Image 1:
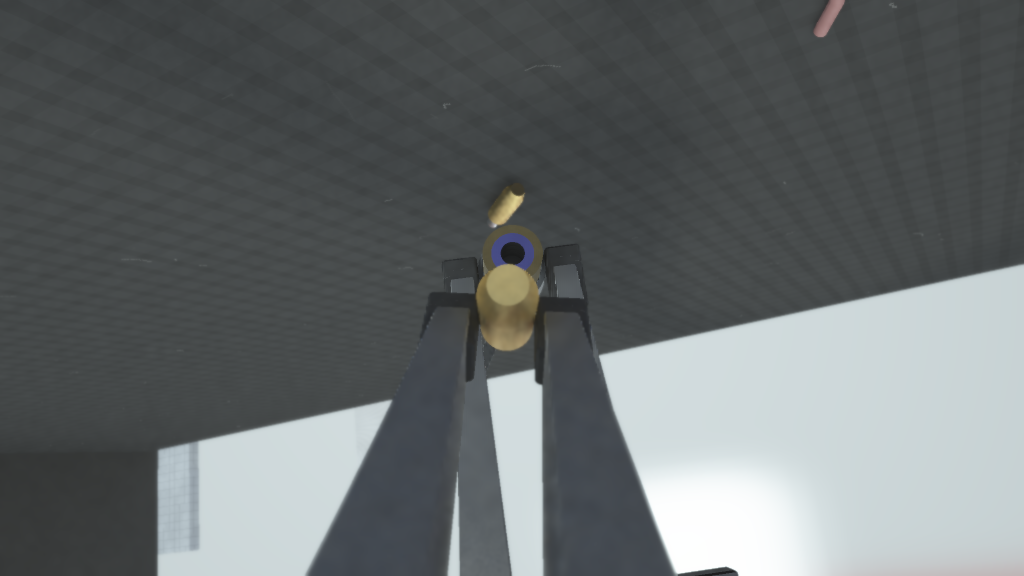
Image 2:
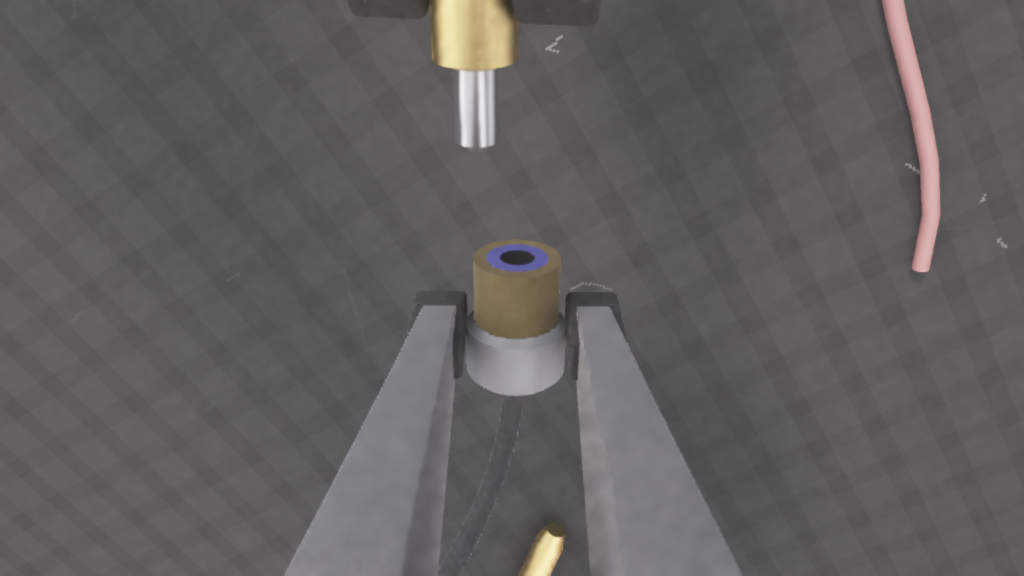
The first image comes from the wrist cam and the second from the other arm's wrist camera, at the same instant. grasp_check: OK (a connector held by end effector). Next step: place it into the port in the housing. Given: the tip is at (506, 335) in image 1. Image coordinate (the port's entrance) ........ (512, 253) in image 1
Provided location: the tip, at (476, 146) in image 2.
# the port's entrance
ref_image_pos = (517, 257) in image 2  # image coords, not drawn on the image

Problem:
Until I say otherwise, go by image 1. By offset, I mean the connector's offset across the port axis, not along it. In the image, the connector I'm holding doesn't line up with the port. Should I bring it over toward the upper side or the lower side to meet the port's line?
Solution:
upper
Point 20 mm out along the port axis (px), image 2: (519, 147)

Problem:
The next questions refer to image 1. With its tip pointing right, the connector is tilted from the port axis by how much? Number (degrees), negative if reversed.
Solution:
+0.3
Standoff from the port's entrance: 28.7 mm
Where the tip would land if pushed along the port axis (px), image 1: (505, 360)

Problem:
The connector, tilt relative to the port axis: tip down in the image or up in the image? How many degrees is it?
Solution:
1.5° up

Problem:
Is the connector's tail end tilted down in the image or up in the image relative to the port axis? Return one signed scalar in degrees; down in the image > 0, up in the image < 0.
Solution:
+1.5
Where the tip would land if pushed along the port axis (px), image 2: (478, 337)
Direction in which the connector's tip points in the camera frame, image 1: [-0.01, 0.25, 0.97]
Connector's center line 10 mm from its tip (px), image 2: (475, 67)
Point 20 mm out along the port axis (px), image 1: (514, 226)

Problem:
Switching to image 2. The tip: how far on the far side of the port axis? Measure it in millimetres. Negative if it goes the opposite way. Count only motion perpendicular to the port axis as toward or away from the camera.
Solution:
-27.0

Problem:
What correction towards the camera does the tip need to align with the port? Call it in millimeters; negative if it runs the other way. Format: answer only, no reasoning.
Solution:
-27.0
